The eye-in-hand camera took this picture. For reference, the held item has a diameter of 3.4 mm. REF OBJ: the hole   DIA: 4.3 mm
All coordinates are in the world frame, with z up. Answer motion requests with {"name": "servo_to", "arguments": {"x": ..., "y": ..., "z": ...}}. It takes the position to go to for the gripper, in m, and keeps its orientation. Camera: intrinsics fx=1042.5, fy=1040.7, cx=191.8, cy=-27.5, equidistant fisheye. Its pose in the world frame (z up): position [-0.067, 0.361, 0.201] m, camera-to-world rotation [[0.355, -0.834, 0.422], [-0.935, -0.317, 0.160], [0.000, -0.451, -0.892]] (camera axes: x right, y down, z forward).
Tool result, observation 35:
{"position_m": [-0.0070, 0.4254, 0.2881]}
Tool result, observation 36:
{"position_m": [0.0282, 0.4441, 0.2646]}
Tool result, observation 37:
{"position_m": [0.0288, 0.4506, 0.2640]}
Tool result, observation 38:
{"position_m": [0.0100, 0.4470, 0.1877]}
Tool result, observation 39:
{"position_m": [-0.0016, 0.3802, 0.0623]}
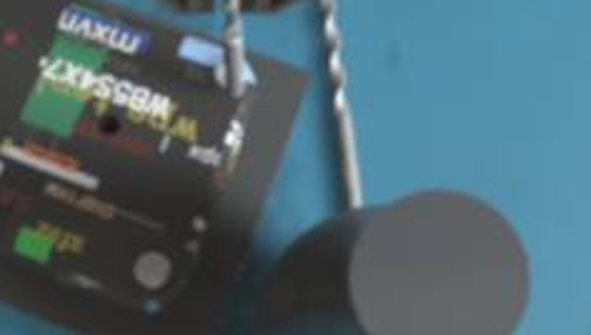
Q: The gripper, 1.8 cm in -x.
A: {"name": "servo_to", "arguments": {"x": -0.0196, "y": 0.3802, "z": 0.0623}}

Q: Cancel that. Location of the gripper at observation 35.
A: [-0.0070, 0.4254, 0.2881]
